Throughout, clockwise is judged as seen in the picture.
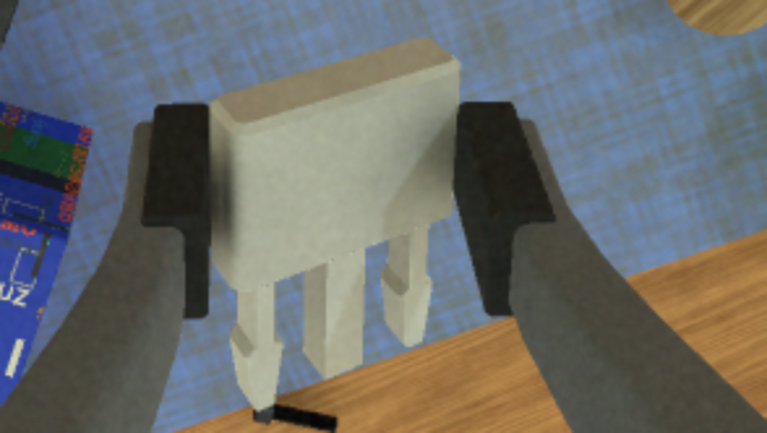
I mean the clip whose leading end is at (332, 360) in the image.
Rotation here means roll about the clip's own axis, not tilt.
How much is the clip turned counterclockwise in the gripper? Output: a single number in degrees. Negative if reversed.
+27
